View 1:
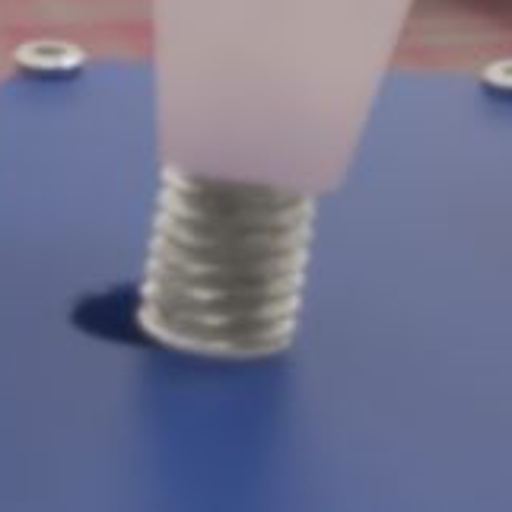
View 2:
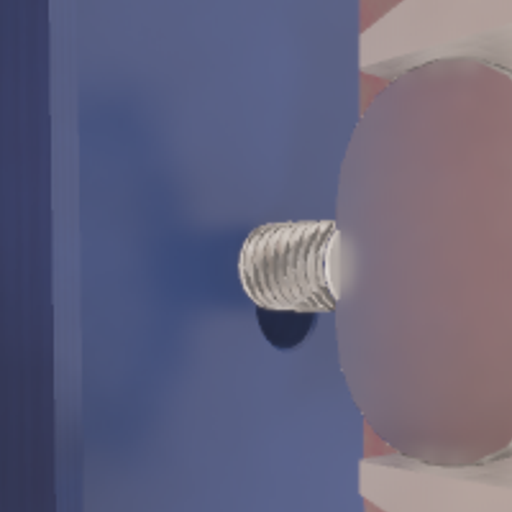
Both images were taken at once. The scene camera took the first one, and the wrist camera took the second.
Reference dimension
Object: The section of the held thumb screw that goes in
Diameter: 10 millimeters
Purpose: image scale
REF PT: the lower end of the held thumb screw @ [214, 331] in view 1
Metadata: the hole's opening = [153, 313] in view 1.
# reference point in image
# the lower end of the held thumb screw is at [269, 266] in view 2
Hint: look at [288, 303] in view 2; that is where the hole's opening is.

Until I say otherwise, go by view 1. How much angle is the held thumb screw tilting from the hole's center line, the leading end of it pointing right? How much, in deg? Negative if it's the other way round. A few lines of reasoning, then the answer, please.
Leading end at [214, 331]
10 mm back along its center line: [239, 185]
If it were straight, that would be at [221, 184]
The difference has a component of 17.4 px right
At about 16.05 px/mm, that's 17.4 / 16.05 = 1.1 mm
Its tail end leans asin(1.1 / 10) = 6° that way, so its leading end points left
Final answer: -6

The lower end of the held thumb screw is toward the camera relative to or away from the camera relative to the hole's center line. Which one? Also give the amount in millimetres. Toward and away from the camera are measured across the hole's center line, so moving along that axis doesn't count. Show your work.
View 1: leading end at [214, 331], hole at [153, 313]
View 2: leading end at [269, 266], hole at [288, 303]
Let g be the gap along the axis, d the offset away from view 1's camera, and s the offset to the right in view 1
s ≈ 4.0 mm
In view 1 it looks -1.0 mm out along the axis: 0.93 g + 0.38 d = -1.0
In view 2 it looks -4.2 mm across the axis (down is positive): 1.0 d + 0.03 s = -4.2
Solving: g = 0.7 mm, d = -4.3 mm
Final answer: 4.3 mm toward

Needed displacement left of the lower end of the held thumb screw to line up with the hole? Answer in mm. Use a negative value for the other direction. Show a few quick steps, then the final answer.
Leading end at [214, 331], hole at [153, 313]
Gap along the axis ≈ 0.7 mm
Pushed straight in, it lands at [213, 341]
Its miss has a component of 61.6 px right
Scale that way ≈ 15.56 px/mm
Offset = 61.6 / 15.56 = 4.0 mm
Final answer: 4.0
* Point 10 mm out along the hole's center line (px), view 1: [159, 168]
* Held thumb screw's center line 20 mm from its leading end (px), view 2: [403, 265]
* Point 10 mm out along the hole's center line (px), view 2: [356, 303]
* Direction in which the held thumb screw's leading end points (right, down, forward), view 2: [-0.78, -0.02, 0.62]
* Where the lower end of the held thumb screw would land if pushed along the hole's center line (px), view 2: [265, 266]

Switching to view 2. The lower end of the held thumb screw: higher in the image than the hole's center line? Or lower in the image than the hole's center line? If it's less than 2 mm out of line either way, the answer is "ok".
Higher
